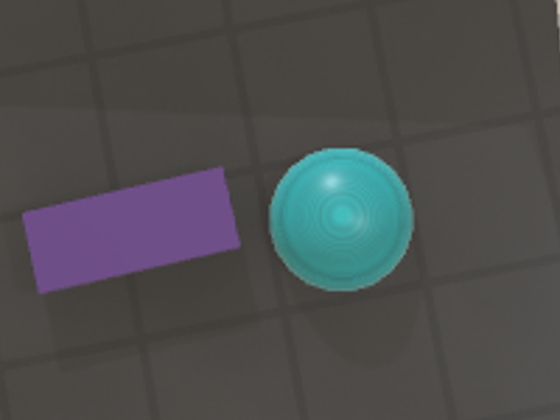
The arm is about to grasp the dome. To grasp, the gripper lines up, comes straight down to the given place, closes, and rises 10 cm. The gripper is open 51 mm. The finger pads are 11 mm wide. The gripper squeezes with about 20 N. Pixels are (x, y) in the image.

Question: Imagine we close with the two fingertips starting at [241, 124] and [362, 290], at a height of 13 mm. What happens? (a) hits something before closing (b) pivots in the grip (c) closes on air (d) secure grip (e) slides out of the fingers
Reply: e
